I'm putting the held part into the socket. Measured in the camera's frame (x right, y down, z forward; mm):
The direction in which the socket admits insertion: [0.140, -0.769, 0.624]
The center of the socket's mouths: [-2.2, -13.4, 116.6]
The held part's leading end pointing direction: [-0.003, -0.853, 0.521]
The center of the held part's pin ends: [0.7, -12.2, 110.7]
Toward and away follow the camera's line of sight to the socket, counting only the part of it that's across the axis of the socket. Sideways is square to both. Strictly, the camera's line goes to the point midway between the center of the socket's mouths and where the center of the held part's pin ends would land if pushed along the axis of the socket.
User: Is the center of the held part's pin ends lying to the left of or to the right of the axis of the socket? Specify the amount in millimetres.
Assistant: Right, 3.0 mm

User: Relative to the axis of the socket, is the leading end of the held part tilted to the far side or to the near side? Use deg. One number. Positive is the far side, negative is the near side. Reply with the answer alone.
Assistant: -6

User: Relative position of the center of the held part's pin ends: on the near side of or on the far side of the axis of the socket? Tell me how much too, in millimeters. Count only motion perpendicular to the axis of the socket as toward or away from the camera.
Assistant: Near side, 4.3 mm

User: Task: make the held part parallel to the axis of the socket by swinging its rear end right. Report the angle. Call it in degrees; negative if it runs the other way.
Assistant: -9
